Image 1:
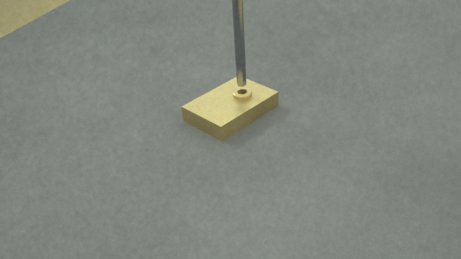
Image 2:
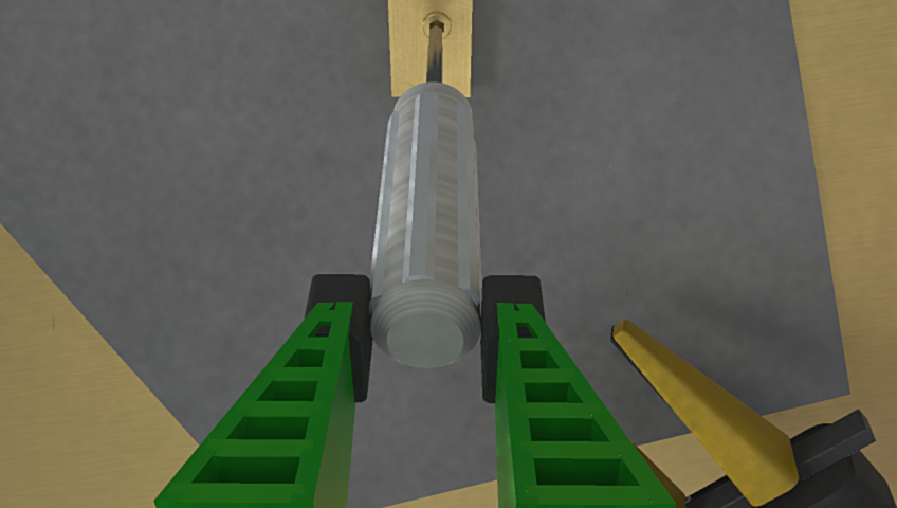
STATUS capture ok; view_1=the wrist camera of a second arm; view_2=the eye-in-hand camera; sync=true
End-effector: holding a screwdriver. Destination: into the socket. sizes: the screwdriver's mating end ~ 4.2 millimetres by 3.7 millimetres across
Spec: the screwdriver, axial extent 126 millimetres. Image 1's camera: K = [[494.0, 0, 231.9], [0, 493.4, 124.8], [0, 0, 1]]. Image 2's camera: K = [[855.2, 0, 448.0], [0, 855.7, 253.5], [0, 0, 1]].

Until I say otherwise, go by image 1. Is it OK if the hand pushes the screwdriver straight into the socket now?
Yes. It's lined up and straight, so slide it straight in.
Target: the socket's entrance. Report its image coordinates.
(242, 91)
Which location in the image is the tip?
(241, 84)
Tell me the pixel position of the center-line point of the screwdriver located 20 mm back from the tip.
(239, 41)
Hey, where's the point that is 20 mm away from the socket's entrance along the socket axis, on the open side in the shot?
(240, 49)
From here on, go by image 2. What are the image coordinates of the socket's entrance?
(436, 27)
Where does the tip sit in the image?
(435, 32)
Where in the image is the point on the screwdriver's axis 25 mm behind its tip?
(434, 72)
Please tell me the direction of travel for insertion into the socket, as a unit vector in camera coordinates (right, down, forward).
[0.00, -0.62, 0.78]
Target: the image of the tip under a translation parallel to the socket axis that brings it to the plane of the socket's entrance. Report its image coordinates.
(436, 27)
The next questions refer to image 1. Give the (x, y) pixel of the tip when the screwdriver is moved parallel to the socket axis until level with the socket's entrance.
(242, 91)
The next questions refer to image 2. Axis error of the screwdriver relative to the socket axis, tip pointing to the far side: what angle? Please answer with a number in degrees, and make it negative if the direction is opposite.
0
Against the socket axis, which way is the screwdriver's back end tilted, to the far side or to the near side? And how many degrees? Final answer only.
0 degrees
